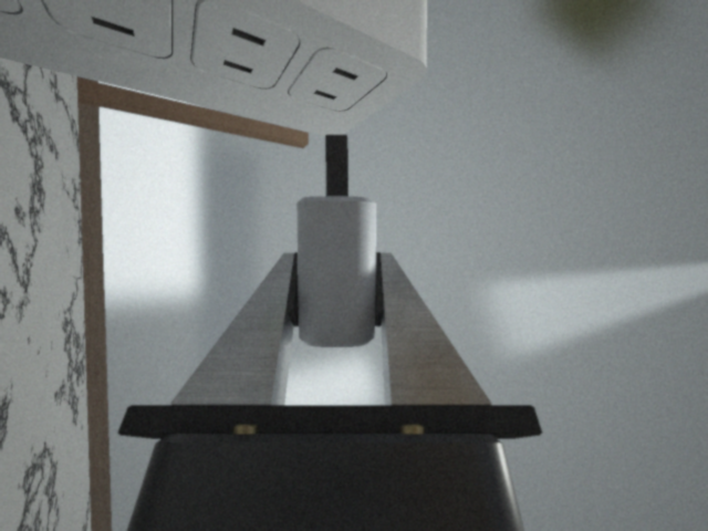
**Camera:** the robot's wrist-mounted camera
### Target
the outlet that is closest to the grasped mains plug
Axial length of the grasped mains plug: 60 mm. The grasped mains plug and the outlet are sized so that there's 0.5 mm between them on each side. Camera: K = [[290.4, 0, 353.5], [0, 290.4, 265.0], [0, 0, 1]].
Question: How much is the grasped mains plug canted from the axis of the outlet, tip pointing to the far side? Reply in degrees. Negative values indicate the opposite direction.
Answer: -4

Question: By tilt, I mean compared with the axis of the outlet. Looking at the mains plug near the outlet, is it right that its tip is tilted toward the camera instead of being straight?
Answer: Yes

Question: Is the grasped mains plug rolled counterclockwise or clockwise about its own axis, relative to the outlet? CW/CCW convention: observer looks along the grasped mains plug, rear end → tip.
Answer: counterclockwise

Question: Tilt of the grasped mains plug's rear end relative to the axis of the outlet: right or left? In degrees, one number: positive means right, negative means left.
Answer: 0

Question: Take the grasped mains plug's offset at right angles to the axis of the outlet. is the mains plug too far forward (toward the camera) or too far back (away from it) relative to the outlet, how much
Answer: too far back, 2 mm

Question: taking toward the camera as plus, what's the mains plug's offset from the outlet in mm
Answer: -2 mm

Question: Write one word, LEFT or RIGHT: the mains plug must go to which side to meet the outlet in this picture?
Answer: LEFT
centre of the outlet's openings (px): (334, 85)
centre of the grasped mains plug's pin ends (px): (337, 142)
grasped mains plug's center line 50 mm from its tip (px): (338, 301)
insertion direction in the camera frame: [0.00, -1.00, -0.04]
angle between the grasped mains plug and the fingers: 40 degrees
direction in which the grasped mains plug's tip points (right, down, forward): [0.00, -0.99, -0.10]
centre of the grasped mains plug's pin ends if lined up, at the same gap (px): (335, 139)
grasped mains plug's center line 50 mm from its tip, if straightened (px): (338, 303)
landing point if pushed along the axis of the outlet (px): (337, 88)
